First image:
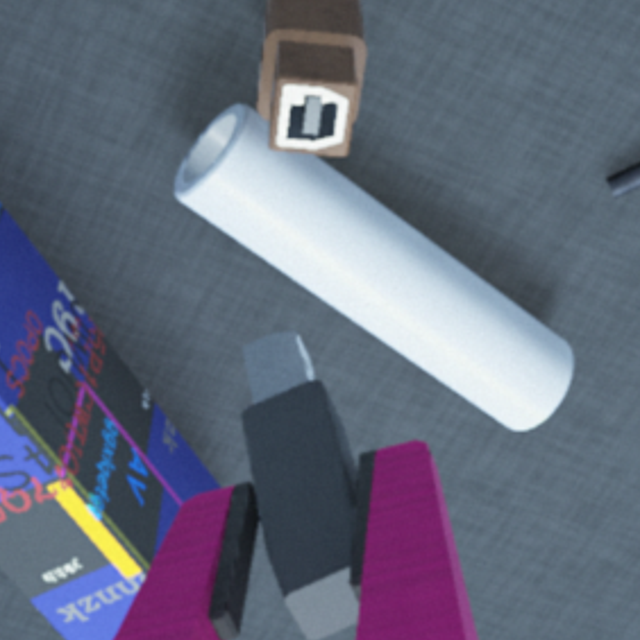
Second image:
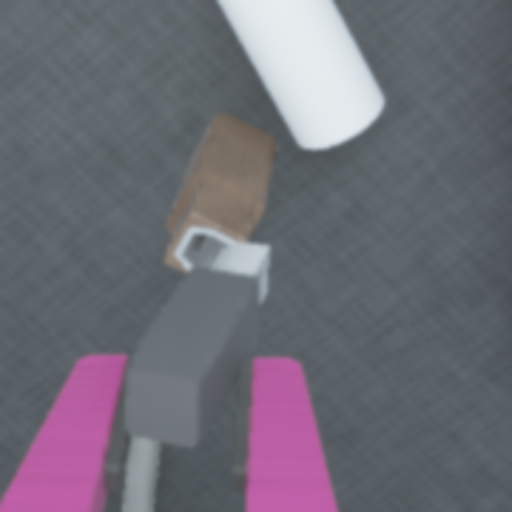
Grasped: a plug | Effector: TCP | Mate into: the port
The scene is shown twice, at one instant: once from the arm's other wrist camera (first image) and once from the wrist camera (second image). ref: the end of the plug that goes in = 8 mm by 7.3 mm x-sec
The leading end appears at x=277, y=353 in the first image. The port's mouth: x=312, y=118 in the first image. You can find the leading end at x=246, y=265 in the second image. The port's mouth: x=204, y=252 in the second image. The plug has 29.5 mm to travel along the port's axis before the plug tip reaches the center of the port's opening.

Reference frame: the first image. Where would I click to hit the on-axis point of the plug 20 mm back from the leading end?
x=304, y=466

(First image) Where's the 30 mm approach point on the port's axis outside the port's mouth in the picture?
x=315, y=229

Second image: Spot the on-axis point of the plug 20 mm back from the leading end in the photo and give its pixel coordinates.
x=208, y=329

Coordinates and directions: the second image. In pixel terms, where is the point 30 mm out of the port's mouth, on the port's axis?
x=174, y=353

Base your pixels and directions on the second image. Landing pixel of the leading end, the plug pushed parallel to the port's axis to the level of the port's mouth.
x=266, y=175

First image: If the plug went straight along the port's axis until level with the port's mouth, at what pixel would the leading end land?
x=280, y=231

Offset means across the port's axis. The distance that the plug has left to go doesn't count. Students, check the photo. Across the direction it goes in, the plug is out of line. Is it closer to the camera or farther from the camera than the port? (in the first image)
Farther

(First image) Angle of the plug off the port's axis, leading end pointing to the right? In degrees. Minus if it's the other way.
-10

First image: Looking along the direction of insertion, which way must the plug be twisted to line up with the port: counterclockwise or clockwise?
clockwise

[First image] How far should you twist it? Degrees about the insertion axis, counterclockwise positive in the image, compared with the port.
-26

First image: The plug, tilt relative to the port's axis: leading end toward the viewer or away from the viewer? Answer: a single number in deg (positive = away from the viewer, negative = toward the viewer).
-4

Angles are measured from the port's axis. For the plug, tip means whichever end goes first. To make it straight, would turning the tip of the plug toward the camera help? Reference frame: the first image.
No
